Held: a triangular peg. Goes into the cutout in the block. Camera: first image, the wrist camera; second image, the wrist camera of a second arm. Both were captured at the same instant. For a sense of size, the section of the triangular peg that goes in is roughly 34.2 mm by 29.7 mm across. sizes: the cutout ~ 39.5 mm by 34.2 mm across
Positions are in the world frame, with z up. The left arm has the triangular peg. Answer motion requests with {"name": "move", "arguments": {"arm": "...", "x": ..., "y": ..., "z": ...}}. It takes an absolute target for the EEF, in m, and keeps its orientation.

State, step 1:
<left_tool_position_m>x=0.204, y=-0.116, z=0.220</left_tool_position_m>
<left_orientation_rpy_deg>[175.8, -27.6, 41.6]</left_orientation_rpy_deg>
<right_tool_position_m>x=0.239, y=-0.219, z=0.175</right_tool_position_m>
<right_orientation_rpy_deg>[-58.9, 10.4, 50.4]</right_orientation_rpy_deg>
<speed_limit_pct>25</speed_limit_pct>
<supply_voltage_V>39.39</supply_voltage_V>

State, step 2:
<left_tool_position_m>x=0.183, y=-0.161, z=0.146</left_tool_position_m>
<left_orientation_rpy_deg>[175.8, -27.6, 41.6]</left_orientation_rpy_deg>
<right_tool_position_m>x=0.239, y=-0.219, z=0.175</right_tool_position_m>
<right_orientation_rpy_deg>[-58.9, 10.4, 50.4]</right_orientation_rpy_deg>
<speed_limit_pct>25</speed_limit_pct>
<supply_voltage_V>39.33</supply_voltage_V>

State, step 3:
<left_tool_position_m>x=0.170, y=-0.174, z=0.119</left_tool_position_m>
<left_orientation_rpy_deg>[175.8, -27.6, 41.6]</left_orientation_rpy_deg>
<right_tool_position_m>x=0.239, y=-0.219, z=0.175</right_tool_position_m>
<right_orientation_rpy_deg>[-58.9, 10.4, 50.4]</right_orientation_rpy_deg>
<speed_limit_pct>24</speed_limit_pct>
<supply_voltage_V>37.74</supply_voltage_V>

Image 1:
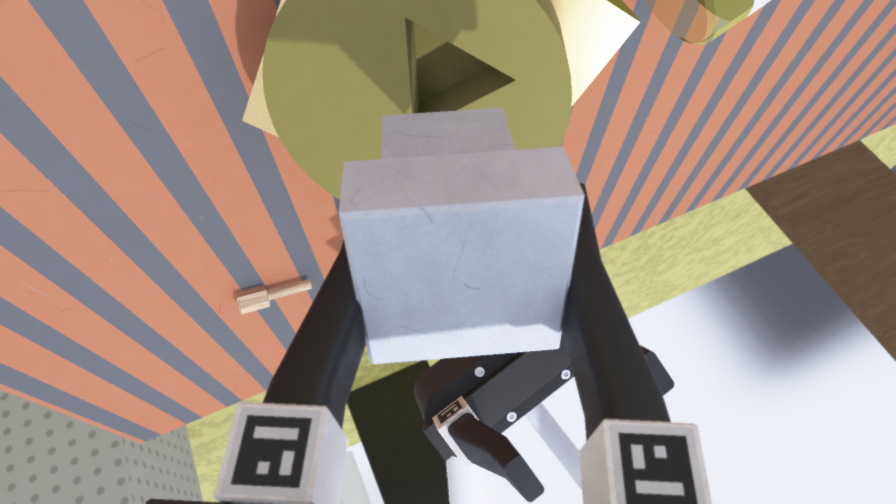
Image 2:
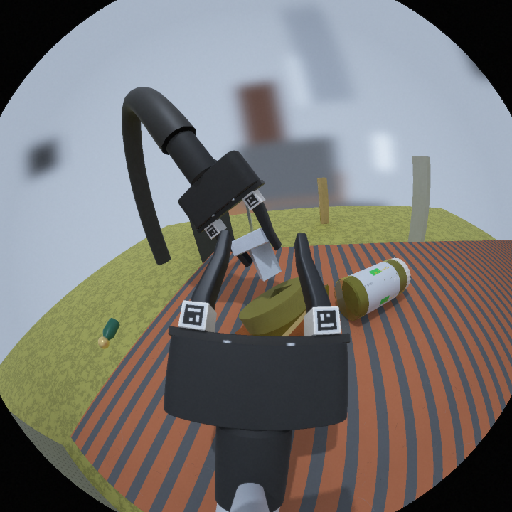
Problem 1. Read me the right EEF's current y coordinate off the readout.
-0.219
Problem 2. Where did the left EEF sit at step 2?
x=0.183, y=-0.161, z=0.146
